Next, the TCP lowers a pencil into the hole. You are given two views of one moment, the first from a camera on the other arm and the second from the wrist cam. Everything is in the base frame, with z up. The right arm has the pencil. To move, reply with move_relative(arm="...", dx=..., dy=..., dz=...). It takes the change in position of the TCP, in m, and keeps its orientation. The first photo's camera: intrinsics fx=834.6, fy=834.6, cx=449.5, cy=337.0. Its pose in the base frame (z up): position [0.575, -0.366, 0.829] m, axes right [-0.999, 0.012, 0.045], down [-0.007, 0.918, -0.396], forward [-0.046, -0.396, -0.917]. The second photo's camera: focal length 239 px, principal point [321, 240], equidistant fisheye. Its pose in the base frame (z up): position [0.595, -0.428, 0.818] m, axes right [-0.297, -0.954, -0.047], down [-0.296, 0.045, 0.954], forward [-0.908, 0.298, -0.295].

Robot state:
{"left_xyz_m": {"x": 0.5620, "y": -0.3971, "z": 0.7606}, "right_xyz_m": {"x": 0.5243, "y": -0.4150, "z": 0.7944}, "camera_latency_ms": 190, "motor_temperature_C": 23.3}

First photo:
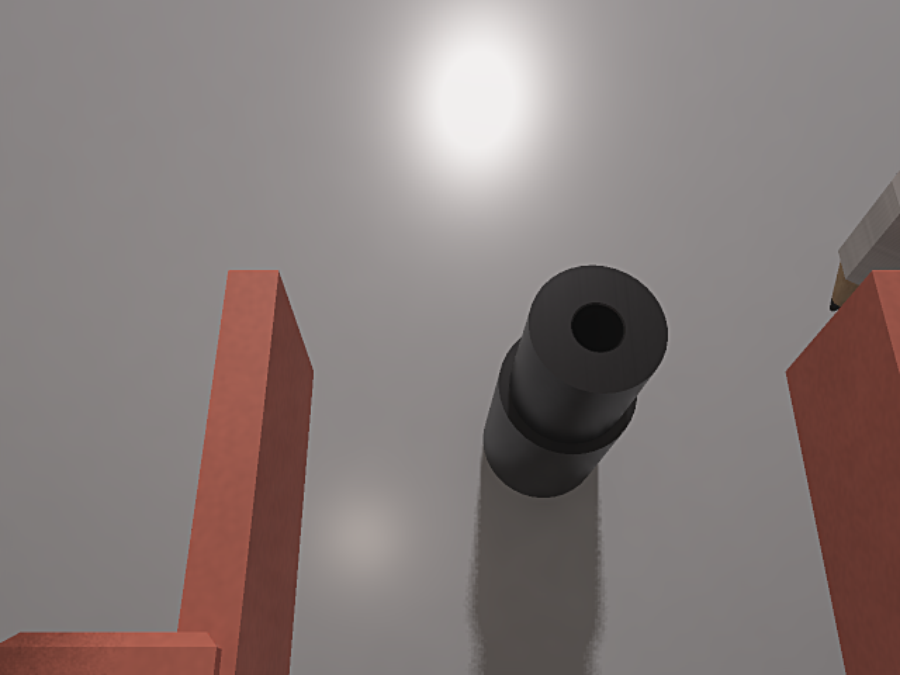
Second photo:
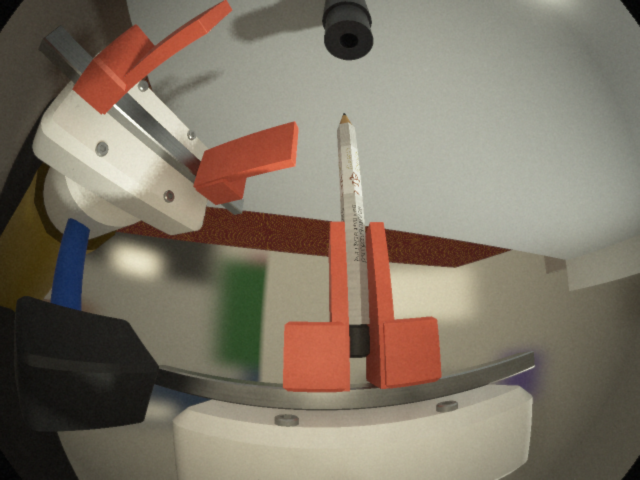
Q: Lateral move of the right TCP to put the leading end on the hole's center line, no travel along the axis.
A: move_relative(arm="right", dx=0.0242, dy=-0.0083, dz=0.0000)
